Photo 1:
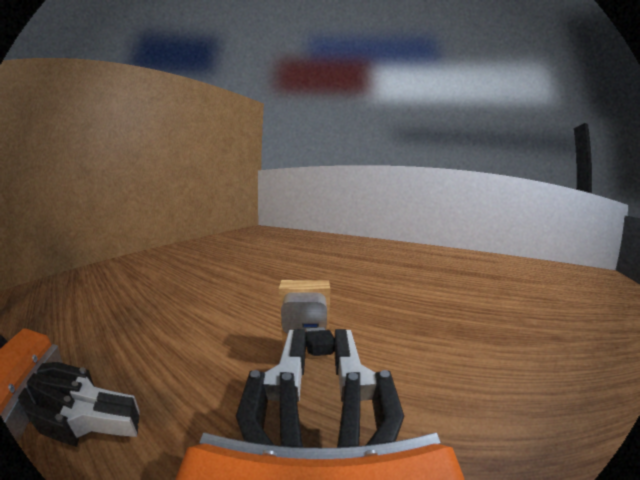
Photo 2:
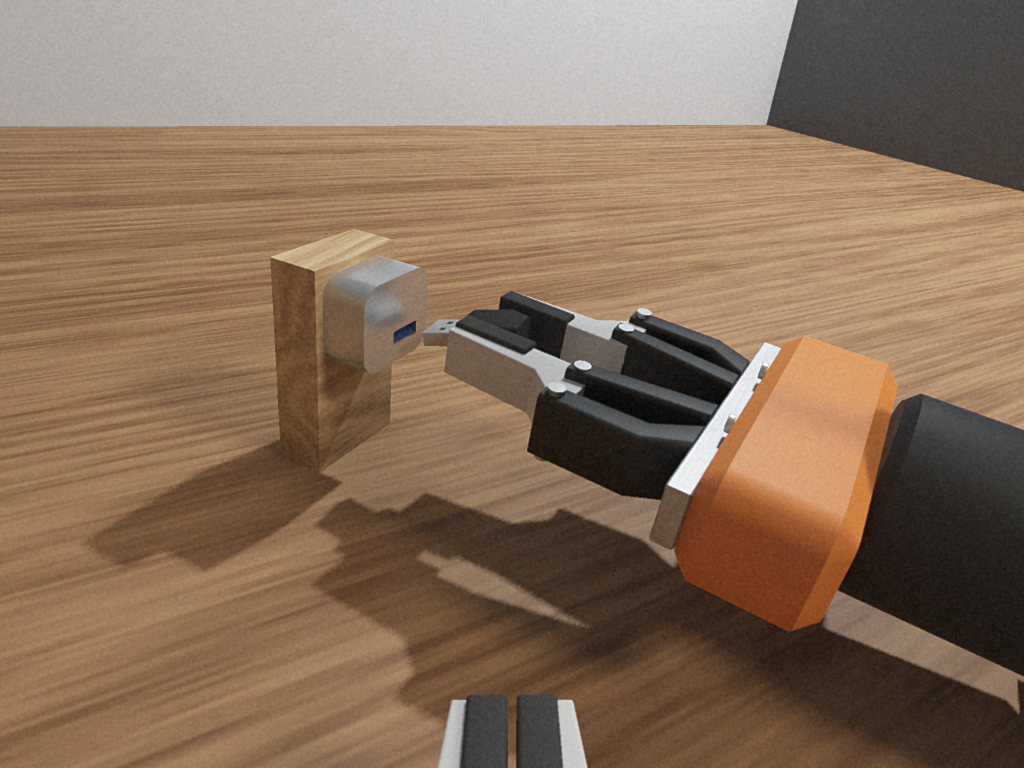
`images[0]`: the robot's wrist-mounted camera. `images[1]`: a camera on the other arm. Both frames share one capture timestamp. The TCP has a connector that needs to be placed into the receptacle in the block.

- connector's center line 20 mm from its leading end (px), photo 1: (319, 342)
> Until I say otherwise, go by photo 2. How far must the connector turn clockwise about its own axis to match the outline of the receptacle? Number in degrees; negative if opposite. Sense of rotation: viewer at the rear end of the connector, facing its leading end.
1
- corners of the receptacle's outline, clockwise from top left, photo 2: (393, 332), (416, 319), (415, 333), (393, 345)
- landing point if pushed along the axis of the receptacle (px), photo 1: (315, 324)
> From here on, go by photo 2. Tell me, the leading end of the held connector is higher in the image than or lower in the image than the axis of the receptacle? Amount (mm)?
3 mm higher
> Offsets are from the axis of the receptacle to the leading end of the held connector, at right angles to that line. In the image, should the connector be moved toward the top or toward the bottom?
Bottom
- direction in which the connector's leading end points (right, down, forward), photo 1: [-0.15, 0.03, 0.99]
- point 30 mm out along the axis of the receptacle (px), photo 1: (310, 352)
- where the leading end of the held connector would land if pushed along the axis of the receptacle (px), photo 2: (411, 325)
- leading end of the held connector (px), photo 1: (315, 330)
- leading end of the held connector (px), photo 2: (431, 332)
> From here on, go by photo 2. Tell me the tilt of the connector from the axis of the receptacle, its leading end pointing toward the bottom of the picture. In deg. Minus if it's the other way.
16
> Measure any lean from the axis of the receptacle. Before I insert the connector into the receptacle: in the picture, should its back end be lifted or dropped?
Dropped
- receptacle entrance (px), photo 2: (404, 332)
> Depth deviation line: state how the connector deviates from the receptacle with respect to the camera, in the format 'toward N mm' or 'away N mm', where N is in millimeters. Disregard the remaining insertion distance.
away 3 mm
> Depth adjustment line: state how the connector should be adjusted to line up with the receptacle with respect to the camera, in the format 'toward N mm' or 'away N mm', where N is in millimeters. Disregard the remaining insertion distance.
toward 3 mm
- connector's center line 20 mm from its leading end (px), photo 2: (490, 332)
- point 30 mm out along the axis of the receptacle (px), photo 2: (488, 360)
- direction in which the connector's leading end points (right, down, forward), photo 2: [-0.93, -0.03, 0.37]
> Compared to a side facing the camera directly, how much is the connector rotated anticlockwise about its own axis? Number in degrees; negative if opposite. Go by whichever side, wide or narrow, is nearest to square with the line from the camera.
21
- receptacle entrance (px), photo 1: (310, 326)
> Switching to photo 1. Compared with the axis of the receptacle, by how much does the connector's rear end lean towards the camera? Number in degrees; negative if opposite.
14
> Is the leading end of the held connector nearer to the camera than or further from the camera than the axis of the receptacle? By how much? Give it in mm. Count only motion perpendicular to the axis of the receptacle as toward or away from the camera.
1 mm nearer
